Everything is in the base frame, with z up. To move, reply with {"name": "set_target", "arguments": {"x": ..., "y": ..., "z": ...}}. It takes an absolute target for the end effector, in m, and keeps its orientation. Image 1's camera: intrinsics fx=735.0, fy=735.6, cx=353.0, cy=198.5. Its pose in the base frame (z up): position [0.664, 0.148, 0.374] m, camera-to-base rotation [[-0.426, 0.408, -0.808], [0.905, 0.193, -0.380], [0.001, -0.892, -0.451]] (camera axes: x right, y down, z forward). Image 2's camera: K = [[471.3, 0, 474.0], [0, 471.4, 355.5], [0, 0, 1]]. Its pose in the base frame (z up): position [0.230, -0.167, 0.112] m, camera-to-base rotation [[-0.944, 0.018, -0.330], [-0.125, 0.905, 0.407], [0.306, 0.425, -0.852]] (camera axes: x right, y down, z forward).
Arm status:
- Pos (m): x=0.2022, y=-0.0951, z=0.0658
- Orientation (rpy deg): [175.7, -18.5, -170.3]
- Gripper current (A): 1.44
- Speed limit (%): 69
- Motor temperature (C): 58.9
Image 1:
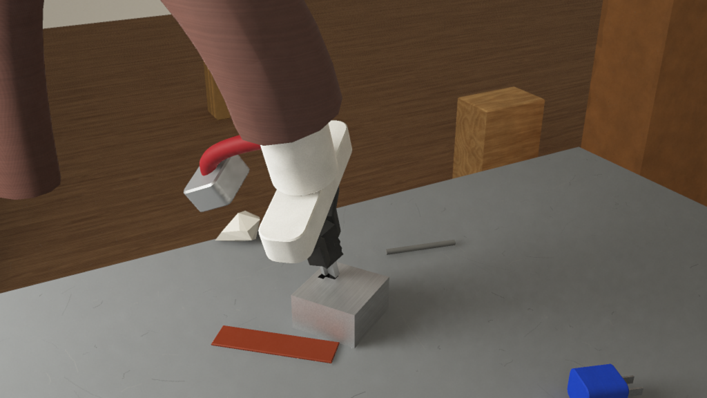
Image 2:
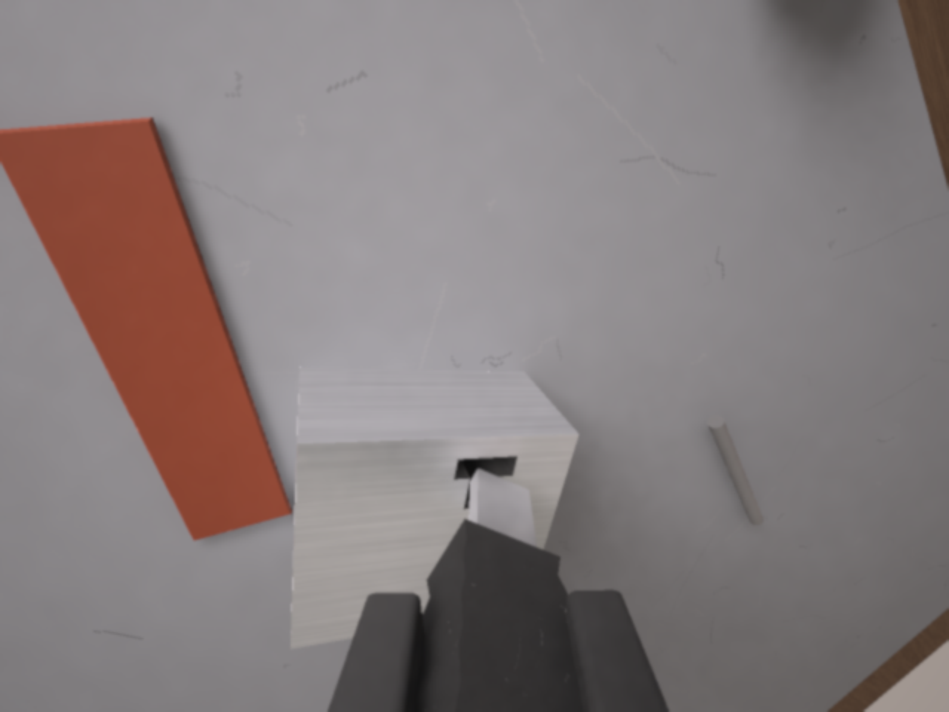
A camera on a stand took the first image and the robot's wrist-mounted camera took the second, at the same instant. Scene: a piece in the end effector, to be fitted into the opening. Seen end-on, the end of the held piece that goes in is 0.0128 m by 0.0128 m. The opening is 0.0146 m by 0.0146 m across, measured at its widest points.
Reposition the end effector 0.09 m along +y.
{"name": "set_target", "arguments": {"x": 0.2022, "y": -0.0051, "z": 0.0658}}
